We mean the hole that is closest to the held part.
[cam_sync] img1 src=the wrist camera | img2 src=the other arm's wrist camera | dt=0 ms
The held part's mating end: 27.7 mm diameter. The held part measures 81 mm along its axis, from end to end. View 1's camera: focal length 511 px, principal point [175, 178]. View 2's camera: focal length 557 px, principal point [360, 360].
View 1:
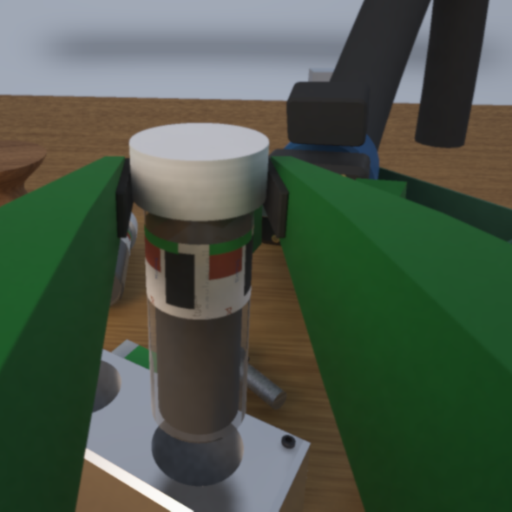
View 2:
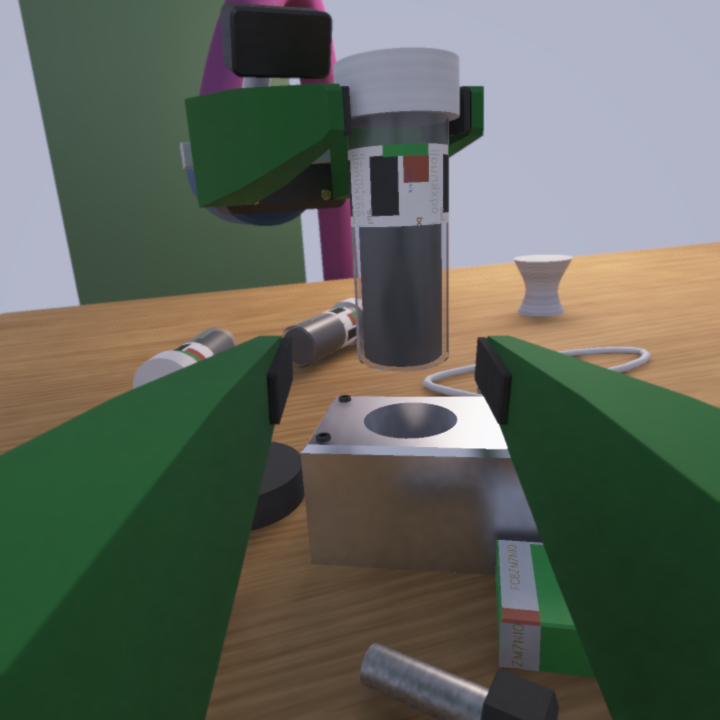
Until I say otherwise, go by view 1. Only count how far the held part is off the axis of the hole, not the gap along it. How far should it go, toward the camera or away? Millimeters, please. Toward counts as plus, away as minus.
-4 mm
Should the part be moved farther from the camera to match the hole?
Yes
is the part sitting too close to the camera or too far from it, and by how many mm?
too close to the camera, 4 mm
